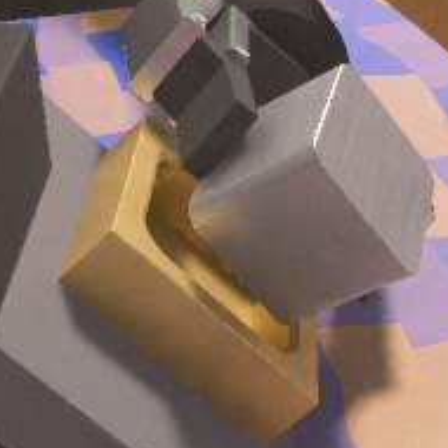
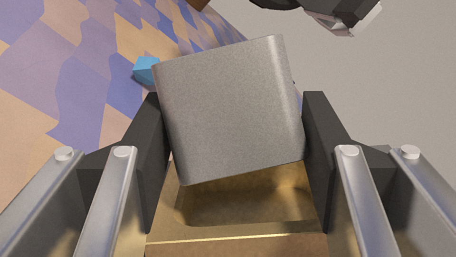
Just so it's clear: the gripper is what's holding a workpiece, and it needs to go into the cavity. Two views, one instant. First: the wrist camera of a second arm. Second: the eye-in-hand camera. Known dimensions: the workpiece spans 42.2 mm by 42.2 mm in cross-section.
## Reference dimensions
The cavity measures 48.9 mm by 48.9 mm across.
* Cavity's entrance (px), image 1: (227, 247)
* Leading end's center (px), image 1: (256, 222)
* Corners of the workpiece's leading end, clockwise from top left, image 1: (228, 117), (320, 228), (287, 334), (181, 215)
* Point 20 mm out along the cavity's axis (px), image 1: (282, 198)
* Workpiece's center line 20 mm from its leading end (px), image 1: (318, 193)
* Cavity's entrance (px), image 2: (250, 182)
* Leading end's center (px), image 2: (245, 162)
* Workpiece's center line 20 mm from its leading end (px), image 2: (232, 107)
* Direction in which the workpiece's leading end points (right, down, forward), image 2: [0.23, 0.97, 0.06]
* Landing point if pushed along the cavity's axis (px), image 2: (247, 186)
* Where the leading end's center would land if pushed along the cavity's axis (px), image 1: (231, 245)

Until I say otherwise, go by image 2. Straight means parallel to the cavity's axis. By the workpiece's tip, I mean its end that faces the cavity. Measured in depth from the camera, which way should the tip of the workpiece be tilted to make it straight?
Away from the camera

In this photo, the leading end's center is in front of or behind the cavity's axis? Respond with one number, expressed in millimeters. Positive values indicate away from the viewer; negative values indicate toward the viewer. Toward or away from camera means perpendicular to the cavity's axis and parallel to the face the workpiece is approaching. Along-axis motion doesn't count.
-3

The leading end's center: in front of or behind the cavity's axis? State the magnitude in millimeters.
3 mm in front

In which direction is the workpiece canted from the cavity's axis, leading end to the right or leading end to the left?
Right

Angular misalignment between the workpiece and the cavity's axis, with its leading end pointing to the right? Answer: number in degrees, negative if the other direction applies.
8

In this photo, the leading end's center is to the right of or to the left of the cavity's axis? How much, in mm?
1 mm left

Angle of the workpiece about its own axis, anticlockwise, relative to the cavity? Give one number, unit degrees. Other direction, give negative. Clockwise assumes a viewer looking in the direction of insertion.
0
